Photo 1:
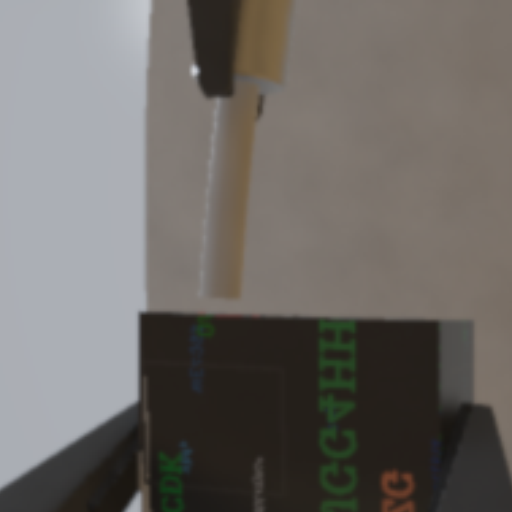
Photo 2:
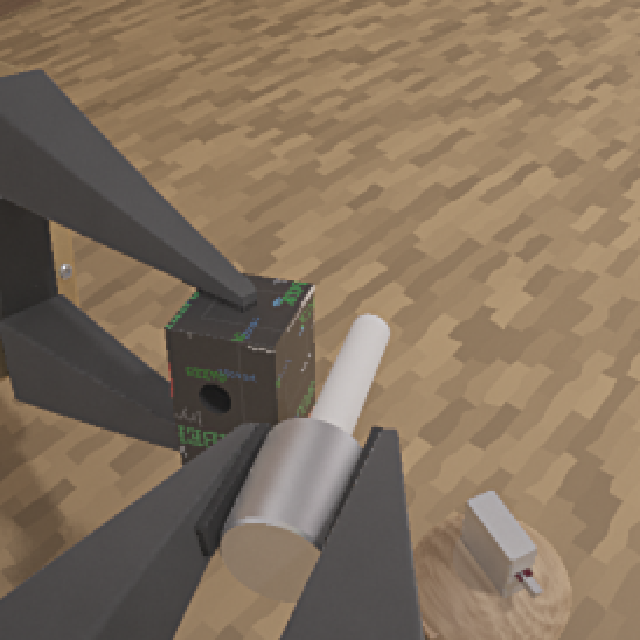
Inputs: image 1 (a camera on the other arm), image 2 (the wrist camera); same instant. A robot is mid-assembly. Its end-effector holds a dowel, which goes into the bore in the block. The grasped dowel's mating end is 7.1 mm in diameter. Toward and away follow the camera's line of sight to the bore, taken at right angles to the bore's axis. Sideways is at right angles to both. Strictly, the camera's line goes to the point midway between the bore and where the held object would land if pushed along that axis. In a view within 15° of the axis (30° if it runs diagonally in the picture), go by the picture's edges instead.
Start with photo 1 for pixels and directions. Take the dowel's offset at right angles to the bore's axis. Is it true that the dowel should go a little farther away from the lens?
No
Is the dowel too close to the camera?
No.
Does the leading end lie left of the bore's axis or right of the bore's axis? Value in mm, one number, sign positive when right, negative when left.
-8.7
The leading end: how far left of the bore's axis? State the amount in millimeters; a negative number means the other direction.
8.7
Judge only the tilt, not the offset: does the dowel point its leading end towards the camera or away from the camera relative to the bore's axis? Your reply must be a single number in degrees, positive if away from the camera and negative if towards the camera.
1
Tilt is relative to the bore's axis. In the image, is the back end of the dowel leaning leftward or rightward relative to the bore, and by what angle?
Rightward, 2°
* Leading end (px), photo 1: [220, 298]
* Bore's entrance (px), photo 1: [279, 315]
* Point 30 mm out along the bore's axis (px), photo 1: [288, 83]
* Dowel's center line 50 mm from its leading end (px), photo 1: [250, 4]
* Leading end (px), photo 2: [370, 331]
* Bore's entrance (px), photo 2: [215, 399]
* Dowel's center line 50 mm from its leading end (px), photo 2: [290, 525]
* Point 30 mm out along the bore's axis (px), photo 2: [156, 491]
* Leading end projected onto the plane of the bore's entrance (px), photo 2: [373, 324]
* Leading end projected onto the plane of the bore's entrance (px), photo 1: [220, 312]
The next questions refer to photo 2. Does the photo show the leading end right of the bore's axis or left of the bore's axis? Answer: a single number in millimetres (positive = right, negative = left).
19.6
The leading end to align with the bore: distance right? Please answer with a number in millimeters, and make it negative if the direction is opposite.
-19.6
